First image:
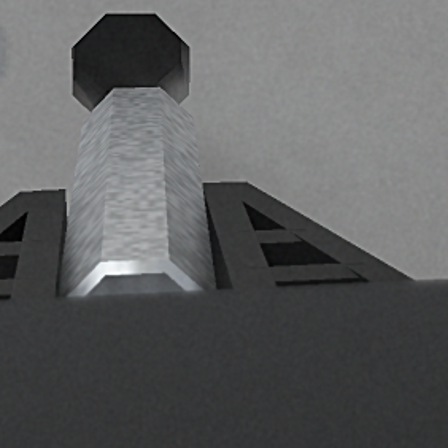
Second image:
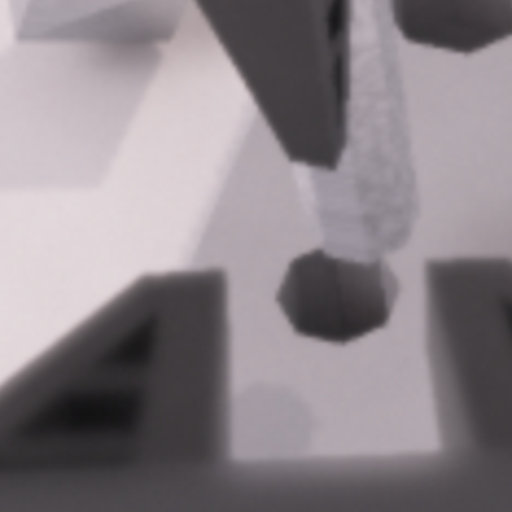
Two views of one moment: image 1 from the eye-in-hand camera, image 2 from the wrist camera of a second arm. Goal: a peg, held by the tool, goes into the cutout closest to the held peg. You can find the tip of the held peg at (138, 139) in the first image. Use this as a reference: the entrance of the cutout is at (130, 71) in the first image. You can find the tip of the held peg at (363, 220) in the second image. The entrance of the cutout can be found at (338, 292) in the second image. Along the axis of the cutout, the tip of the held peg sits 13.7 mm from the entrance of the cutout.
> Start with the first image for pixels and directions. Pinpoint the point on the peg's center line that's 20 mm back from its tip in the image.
(138, 199)

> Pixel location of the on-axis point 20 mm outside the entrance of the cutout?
(135, 120)

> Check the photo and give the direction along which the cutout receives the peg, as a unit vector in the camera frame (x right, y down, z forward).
[-0.07, -0.31, 0.95]

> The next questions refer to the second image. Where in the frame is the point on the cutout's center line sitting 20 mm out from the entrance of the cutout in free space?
(323, 178)

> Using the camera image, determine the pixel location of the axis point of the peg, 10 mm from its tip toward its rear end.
(353, 162)

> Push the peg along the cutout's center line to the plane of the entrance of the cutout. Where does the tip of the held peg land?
(372, 296)

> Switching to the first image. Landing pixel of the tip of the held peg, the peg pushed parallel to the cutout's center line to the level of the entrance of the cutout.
(135, 104)

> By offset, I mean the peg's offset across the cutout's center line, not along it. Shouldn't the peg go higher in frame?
Yes

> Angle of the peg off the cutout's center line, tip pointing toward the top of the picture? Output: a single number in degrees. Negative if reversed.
-1

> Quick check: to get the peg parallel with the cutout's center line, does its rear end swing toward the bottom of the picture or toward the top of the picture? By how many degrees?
Down, 1 degree

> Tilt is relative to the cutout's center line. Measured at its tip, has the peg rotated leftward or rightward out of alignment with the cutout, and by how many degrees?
Rightward, 2°
